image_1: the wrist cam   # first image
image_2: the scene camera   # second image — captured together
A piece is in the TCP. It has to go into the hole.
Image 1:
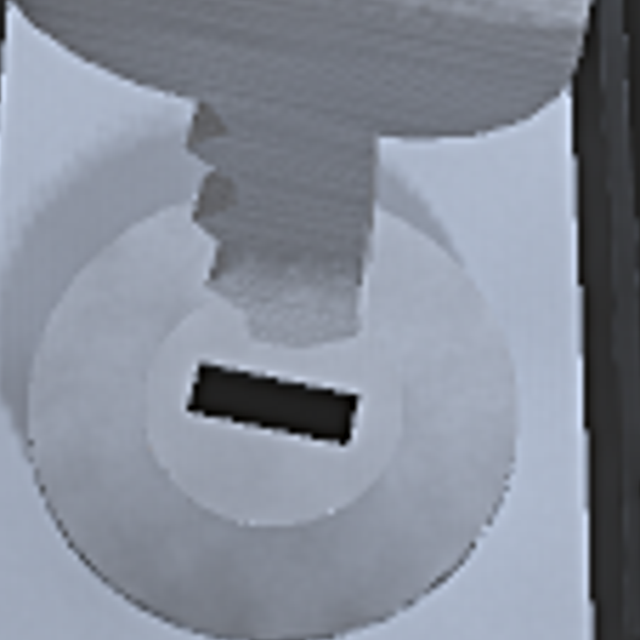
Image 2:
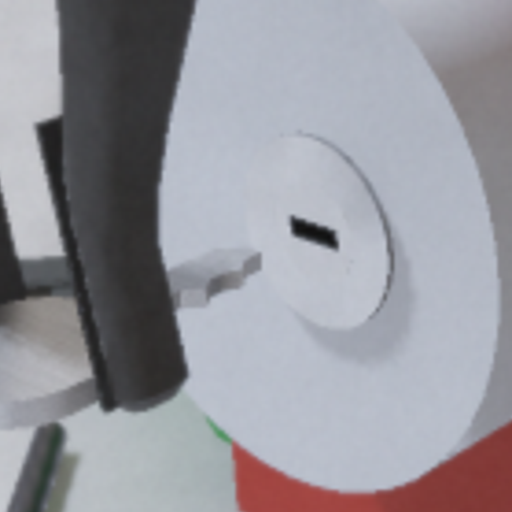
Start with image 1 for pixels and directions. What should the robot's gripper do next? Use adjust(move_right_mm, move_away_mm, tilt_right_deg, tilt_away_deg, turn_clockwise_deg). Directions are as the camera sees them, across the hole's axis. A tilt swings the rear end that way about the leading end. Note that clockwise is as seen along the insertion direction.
adjust(-0.2, 0.1, 0, 0, 0)
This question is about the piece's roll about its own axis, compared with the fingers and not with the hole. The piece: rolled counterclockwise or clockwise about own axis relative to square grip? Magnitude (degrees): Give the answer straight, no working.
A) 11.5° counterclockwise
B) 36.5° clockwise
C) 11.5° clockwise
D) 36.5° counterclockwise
C
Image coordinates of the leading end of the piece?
(278, 322)
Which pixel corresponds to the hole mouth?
(273, 403)
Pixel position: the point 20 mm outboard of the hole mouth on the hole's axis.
(276, 243)
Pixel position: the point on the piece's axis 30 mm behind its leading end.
(284, 17)
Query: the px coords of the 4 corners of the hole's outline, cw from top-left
(199, 361), (360, 395), (348, 446), (186, 412)
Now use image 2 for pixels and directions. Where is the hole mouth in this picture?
(314, 232)
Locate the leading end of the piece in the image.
(254, 258)
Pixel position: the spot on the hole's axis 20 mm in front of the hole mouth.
(204, 282)
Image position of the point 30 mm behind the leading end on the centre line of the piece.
(75, 339)
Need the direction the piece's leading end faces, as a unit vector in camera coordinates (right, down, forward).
[0.67, -0.28, 0.69]
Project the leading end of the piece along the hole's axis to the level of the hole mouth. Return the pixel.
(312, 232)
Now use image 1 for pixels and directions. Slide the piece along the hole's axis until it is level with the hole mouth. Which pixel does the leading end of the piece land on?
(276, 405)
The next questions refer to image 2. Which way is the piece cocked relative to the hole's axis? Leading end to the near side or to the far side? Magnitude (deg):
0.0°
